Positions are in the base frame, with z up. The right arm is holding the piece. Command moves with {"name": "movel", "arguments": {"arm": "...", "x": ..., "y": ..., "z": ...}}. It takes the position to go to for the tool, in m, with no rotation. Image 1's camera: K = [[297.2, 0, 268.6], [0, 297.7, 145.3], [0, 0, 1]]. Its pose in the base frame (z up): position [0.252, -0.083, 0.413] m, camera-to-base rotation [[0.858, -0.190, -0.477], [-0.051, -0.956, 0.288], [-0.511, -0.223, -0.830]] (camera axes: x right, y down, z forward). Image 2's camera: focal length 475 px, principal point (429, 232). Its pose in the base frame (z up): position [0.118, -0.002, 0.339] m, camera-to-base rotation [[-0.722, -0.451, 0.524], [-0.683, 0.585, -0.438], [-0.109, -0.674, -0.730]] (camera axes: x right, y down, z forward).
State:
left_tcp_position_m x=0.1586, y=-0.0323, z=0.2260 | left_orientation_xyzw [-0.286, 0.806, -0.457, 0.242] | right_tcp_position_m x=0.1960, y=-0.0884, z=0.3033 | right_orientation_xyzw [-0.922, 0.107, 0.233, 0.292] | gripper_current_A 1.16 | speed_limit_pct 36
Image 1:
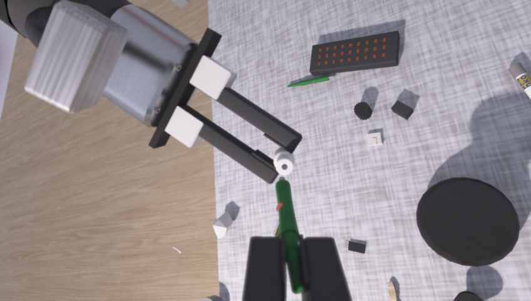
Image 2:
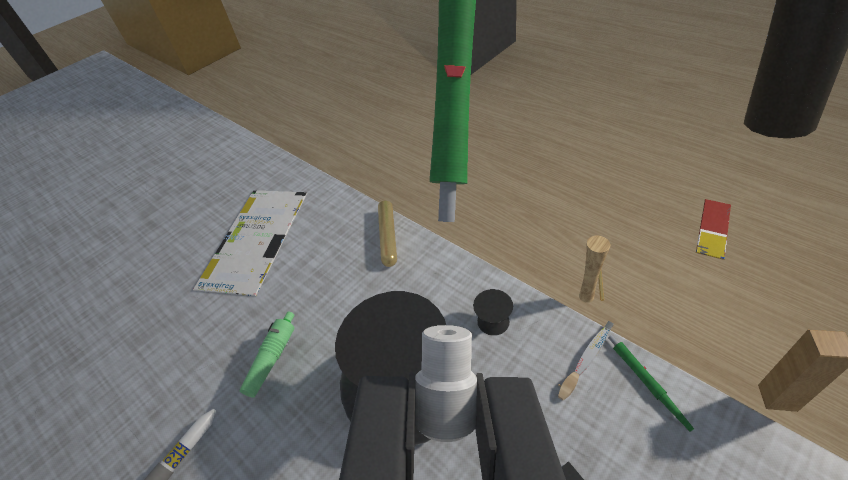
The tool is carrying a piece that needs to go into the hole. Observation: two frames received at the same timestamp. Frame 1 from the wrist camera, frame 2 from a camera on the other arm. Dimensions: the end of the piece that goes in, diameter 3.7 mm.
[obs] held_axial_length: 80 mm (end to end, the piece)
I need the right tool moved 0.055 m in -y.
{"name": "movel", "arguments": {"arm": "right", "x": 0.1960, "y": -0.1434, "z": 0.3033}}
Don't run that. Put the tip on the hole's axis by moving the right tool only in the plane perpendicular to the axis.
{"name": "movel", "arguments": {"arm": "right", "x": 0.1973, "y": -0.0905, "z": 0.3011}}
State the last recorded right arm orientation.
[-0.922, 0.107, 0.233, 0.292]
